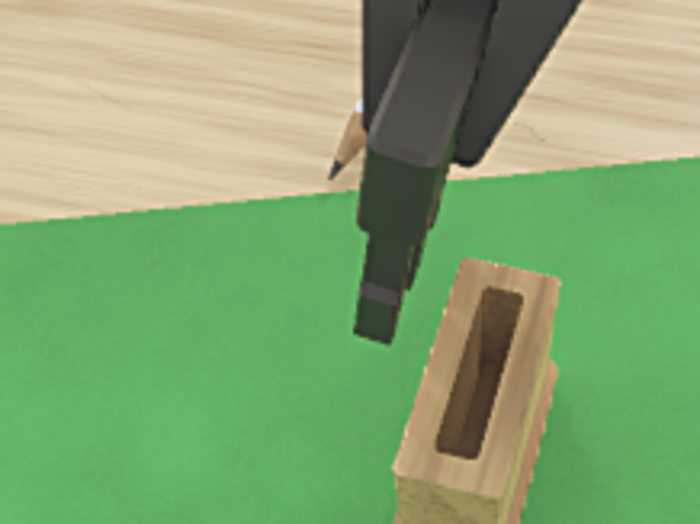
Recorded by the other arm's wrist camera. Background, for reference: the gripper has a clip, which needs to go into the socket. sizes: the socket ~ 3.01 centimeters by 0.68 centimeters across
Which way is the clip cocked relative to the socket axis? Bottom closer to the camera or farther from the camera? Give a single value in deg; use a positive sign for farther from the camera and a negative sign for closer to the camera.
-1
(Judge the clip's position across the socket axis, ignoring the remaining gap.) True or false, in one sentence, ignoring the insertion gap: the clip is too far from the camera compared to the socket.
True, it is too far from the camera.
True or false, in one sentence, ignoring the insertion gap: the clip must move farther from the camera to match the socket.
False, it must not move farther from the camera.
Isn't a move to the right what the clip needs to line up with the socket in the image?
Yes
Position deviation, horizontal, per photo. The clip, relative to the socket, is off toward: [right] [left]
Left
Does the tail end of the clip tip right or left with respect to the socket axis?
right
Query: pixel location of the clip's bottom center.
(396, 273)
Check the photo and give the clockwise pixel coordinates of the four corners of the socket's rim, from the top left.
(483, 285), (525, 294), (477, 462), (432, 451)
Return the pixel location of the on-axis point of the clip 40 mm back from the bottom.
(436, 73)
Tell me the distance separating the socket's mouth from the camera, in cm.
16.0 cm
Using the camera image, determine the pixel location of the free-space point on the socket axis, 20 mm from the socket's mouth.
(484, 293)
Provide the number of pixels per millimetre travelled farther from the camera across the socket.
5.7
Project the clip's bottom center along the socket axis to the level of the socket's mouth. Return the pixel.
(397, 287)
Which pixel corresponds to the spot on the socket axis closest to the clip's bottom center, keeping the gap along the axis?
(481, 356)
